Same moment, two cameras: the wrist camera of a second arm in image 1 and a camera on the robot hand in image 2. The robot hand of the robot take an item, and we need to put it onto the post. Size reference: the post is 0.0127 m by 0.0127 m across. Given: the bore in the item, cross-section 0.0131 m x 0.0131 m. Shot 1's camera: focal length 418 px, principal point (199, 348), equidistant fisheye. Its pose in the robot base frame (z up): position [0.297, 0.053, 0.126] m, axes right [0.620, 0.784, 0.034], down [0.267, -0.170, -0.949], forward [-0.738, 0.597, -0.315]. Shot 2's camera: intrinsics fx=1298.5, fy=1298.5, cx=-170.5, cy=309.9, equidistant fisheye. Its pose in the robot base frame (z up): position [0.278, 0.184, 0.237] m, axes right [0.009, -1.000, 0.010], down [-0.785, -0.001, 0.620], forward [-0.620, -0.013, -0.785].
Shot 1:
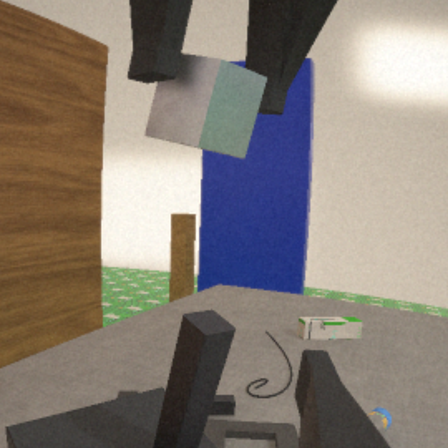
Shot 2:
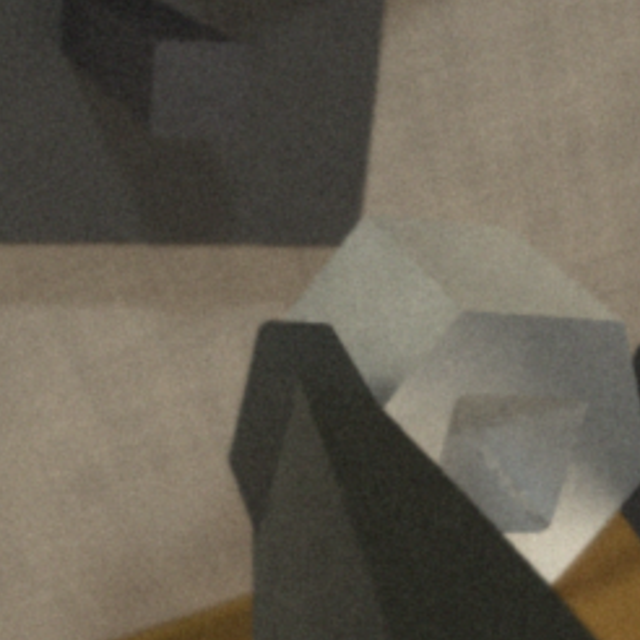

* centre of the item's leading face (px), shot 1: (193, 145)
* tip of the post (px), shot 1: (209, 321)
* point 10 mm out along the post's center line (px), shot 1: (217, 293)
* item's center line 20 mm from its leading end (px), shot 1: (210, 79)
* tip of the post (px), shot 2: (199, 90)
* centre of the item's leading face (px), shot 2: (409, 350)
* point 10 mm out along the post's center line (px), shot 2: (222, 106)
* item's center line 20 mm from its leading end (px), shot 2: (488, 445)
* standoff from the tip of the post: 50.5 mm
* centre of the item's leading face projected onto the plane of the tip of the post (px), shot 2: (254, 205)
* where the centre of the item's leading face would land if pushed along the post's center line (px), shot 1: (159, 301)
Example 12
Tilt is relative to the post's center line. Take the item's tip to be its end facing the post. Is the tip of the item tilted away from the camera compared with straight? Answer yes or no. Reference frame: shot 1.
no
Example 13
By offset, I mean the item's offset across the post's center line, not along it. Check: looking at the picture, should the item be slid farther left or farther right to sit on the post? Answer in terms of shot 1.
Farther right
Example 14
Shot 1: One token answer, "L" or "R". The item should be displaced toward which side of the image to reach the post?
R
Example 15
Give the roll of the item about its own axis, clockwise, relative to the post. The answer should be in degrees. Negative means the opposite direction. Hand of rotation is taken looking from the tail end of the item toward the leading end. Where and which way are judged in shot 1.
2.3
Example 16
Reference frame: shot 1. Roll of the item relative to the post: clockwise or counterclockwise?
clockwise
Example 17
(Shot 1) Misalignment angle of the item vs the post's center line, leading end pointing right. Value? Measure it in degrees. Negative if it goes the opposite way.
-1.0
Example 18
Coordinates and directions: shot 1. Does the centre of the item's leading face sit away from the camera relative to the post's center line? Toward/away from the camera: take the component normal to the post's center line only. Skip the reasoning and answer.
yes
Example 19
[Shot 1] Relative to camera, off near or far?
Far
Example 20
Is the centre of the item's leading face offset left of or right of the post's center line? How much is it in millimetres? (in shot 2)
right, 8.9 mm
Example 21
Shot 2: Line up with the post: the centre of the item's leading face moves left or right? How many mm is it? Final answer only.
left, 8.9 mm
